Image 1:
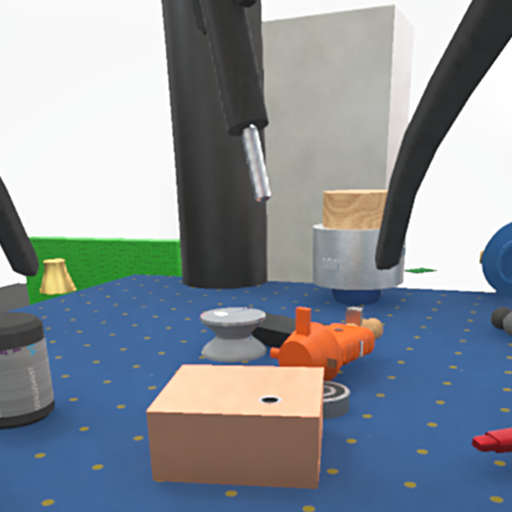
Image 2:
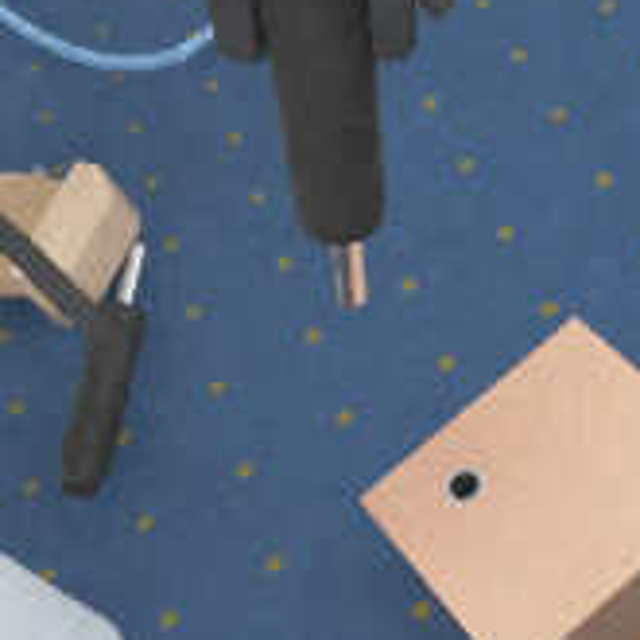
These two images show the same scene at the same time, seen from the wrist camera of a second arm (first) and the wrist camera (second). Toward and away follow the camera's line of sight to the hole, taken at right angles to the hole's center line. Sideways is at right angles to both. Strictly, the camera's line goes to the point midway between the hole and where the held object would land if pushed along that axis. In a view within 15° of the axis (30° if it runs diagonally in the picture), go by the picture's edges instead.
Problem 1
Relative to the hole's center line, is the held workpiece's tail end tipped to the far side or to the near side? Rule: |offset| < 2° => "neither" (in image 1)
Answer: Far side
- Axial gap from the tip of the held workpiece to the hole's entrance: 53.1 mm
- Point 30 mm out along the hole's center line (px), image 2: (399, 388)
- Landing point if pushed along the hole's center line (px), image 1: (266, 397)
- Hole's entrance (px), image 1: (269, 400)
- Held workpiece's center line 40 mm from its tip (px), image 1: (229, 36)
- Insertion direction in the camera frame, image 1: [0.03, 0.93, 0.36]
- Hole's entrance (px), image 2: (464, 485)
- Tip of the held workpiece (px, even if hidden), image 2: (351, 297)
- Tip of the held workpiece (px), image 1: (263, 200)
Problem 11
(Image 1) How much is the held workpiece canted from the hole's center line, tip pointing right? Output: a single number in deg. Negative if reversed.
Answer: 11
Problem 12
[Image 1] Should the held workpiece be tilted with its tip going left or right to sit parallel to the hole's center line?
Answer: Left
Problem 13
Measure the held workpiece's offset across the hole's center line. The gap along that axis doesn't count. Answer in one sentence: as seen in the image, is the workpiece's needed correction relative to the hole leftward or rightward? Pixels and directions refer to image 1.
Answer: Its needed correction is rightward.
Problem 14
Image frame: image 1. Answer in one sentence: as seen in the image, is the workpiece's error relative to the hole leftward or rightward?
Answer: Its error is leftward.
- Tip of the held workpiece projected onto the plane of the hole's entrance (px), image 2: (476, 488)
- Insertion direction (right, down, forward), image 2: [0.34, 0.54, 0.77]
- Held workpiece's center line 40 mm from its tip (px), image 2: (323, 71)
